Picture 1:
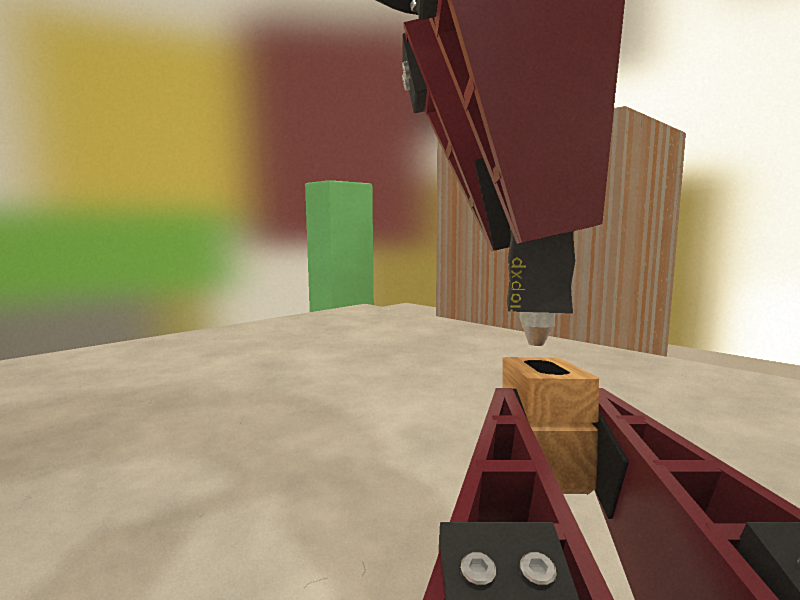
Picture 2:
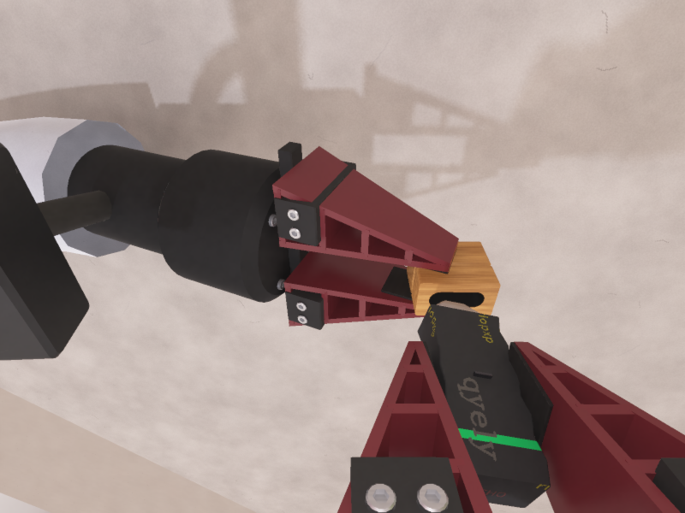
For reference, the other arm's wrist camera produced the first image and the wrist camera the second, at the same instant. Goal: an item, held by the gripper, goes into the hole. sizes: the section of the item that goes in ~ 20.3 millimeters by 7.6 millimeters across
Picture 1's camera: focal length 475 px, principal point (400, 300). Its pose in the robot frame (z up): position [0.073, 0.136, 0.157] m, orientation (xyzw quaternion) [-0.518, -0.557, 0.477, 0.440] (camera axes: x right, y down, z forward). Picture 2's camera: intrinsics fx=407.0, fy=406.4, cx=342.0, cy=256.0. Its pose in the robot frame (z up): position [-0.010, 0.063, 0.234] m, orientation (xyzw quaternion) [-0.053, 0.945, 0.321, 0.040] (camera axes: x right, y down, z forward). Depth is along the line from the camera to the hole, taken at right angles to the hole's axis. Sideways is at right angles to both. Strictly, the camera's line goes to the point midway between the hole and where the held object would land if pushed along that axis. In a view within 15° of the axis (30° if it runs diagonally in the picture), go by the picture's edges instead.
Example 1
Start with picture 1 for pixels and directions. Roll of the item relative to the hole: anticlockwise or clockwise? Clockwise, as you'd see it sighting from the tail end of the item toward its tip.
Clockwise
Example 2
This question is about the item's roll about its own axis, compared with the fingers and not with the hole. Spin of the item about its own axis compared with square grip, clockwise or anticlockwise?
Clockwise
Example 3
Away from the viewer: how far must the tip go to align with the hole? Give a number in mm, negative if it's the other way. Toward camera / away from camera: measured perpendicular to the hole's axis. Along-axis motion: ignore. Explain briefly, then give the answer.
Picture 1: tip at (535, 342), hole at (545, 366)
Picture 2: tip at (453, 305), hole at (456, 299)
Let g be the gap along the axis, d the offset away from picture 1's camera, and s the offset to the right in picture 1
s ≈ -2.6 mm
In picture 1 it looks 5.9 mm out along the axis: 0.98 g + 0.18 d = 5.9
In picture 2 it looks -1.8 mm across the axis (right is positive): 0.78 d - 0.62 s = -1.8
Solving: g = 6.8 mm, d = -4.4 mm
Final answer: 4.4
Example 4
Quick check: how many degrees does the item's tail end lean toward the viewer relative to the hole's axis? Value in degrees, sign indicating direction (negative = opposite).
3
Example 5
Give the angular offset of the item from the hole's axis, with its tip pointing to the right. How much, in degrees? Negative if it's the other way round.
-1
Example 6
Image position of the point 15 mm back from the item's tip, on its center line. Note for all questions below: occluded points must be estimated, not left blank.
(537, 282)
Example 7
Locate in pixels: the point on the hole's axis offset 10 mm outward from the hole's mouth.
(546, 328)
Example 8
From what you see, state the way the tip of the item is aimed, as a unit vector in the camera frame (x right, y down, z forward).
[-0.01, 0.99, 0.10]
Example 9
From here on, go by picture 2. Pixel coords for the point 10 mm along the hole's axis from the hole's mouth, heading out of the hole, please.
(462, 319)
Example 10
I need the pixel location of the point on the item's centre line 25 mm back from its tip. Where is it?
(466, 364)
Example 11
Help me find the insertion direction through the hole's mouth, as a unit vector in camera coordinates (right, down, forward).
[0.00, -0.61, 0.79]
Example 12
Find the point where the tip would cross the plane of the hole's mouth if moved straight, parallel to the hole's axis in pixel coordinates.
(449, 292)
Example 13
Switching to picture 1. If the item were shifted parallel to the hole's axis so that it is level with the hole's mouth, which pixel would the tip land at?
(534, 369)
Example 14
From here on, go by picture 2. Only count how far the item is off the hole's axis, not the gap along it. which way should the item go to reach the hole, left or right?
right
